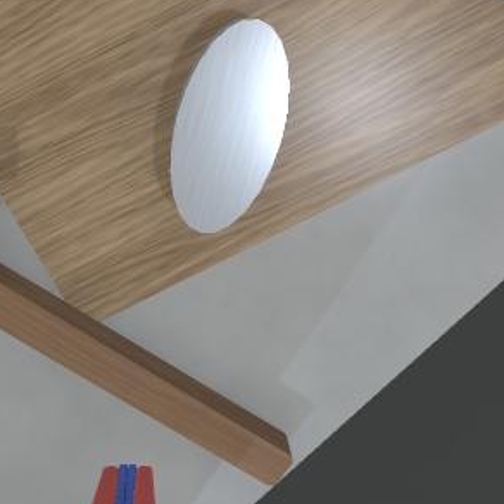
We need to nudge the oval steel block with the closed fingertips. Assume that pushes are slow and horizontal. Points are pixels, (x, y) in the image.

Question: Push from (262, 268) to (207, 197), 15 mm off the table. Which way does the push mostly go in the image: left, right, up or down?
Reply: up

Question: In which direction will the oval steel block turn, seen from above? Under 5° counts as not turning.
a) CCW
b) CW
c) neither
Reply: b
